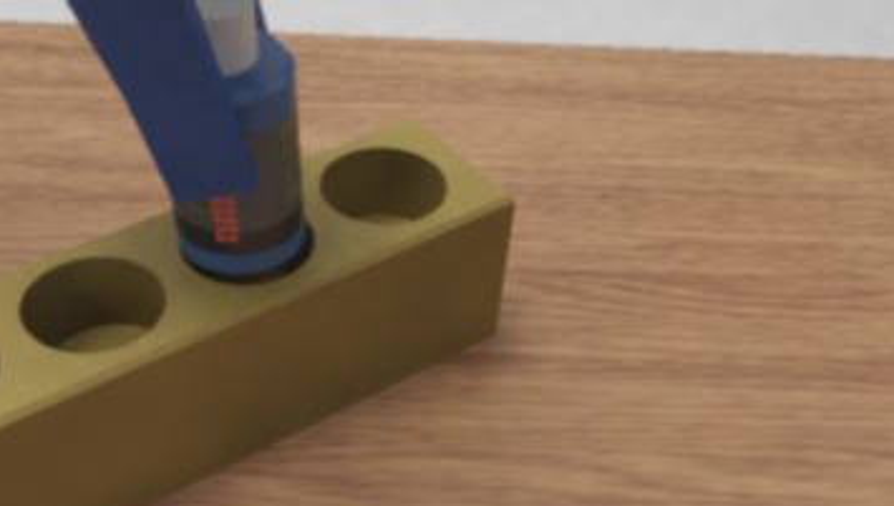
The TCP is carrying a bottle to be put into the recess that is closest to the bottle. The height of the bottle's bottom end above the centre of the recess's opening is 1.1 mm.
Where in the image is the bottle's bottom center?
(241, 238)
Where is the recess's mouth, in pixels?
(247, 240)
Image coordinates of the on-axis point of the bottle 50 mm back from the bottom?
(220, 50)
